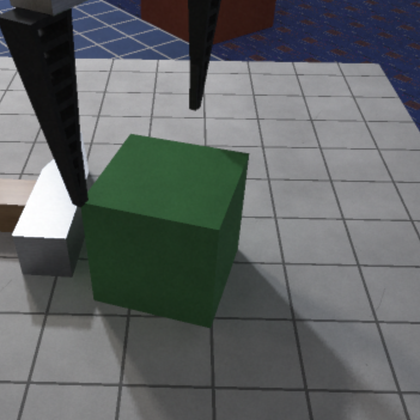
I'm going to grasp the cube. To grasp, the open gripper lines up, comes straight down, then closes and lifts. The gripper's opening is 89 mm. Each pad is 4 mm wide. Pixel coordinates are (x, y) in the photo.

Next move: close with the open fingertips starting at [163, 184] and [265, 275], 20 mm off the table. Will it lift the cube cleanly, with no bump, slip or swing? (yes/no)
no
